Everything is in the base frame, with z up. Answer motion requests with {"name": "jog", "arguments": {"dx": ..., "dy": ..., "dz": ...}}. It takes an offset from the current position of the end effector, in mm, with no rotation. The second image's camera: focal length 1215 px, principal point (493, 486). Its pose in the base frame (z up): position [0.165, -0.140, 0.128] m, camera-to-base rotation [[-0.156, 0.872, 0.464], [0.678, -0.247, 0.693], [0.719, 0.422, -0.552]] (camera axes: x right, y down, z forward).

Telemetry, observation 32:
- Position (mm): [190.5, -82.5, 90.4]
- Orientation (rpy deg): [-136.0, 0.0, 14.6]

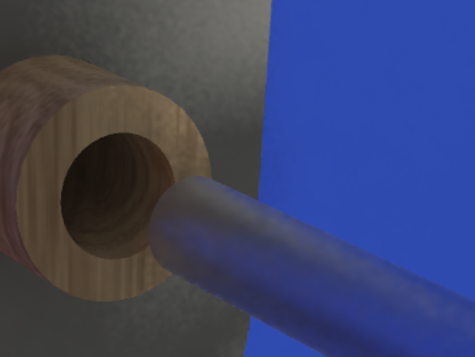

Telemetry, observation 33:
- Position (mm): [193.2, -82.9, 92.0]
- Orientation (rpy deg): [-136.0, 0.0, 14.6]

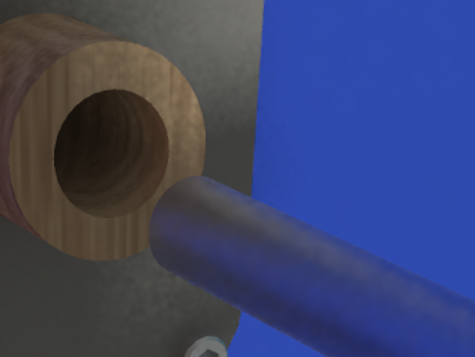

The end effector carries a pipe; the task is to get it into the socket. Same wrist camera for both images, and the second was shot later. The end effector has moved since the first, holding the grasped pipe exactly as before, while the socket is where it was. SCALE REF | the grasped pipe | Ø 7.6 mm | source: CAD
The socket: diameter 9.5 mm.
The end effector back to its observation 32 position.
{"name": "jog", "arguments": {"dx": -2.7, "dy": 0.4, "dz": -1.6}}
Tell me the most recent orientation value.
[-136.0, 0.0, 14.6]
